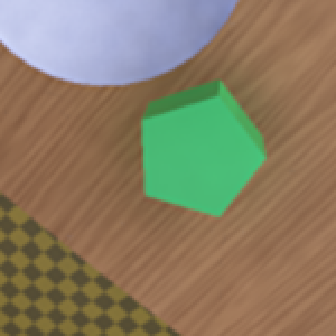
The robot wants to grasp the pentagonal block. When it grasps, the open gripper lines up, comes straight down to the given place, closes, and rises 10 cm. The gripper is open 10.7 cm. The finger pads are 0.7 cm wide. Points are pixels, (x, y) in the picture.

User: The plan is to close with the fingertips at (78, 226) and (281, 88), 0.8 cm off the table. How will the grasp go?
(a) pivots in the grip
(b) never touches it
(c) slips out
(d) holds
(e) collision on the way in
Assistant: d
